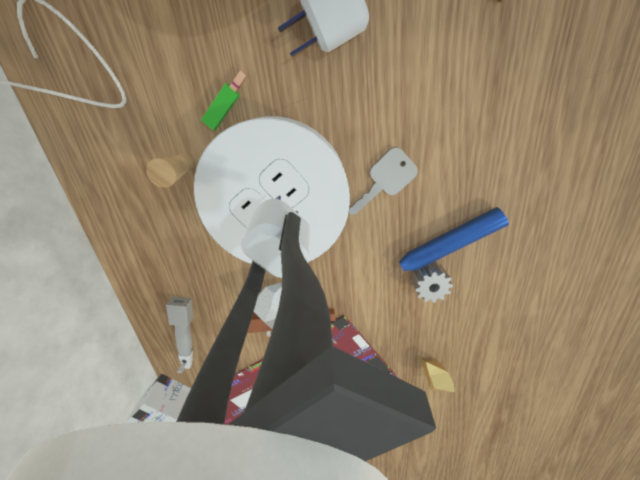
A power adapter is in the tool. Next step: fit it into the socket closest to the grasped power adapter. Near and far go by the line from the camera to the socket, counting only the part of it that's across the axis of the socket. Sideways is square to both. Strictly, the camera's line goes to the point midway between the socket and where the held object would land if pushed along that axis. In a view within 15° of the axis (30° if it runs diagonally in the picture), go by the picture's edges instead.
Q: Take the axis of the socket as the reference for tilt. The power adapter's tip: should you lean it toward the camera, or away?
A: away
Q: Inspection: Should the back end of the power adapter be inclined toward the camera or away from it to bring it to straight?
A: The back end should be inclined 8° toward the camera.
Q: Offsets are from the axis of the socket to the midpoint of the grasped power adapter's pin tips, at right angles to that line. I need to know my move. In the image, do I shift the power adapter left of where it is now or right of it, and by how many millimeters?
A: Left of it, 5.2 mm
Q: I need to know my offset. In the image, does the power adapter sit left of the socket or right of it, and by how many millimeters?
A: Right of it, 5.2 mm
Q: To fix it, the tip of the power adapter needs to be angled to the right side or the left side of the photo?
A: It needs to be angled to the right side.
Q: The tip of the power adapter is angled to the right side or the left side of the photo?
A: It is angled to the left side.
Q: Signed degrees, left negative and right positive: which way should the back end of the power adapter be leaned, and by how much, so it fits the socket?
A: -4°
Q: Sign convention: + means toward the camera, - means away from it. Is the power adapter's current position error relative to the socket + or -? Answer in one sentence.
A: The error is -.
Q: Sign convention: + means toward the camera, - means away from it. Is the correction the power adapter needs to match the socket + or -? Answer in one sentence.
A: The correction is +.
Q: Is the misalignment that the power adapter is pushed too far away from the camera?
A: Yes
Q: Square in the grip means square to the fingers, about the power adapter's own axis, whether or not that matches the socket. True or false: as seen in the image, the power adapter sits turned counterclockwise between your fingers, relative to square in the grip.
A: False
